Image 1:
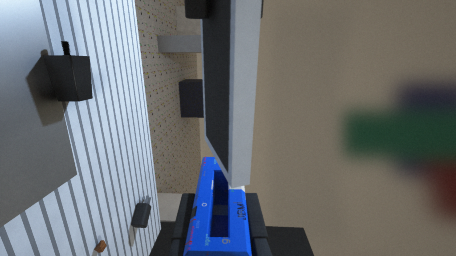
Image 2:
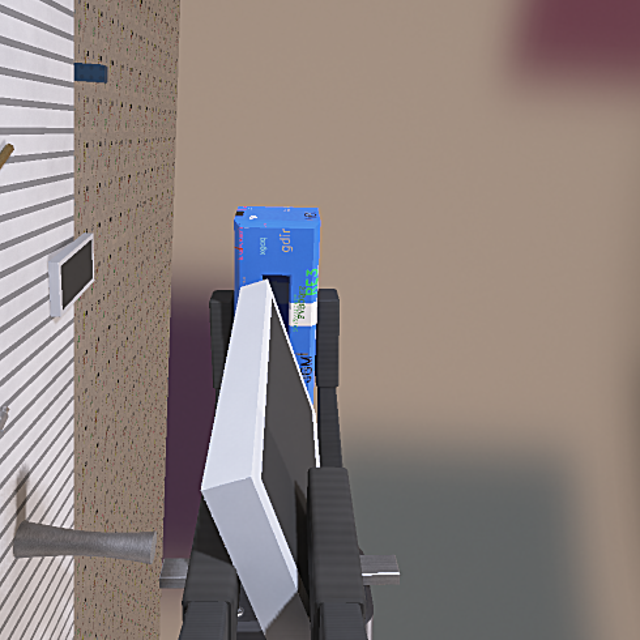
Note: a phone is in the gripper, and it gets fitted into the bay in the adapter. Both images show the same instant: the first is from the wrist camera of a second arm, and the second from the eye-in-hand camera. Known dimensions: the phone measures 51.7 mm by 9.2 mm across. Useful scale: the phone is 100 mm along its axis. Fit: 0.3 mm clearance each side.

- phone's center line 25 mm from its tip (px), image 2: (278, 390)
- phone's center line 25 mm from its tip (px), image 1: (223, 117)
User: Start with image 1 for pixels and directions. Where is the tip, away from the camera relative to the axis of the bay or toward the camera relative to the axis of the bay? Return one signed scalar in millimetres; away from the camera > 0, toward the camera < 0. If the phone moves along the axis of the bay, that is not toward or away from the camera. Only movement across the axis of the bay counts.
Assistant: 7.1
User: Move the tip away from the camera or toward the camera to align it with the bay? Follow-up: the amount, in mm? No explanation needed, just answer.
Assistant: toward, 7.1 mm
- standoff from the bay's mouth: 22.1 mm
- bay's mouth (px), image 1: (219, 197)
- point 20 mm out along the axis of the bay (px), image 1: (219, 168)
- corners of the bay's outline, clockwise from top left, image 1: (214, 170), (228, 170), (228, 236), (207, 236)
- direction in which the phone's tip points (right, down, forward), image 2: [-0.01, -0.31, 0.95]
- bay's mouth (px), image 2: (274, 343)
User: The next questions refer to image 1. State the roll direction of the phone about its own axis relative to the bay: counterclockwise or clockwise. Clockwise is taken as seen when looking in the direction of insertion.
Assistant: counterclockwise
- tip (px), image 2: (279, 352)
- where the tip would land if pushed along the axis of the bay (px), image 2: (280, 325)
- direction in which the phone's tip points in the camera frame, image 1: [0.00, 0.91, 0.41]
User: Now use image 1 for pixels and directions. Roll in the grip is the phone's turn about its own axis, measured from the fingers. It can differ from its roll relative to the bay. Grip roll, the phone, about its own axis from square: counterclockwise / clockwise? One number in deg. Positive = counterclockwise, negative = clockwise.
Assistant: 19
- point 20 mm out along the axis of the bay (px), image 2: (273, 368)
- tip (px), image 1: (223, 158)
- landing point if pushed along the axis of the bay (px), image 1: (223, 189)
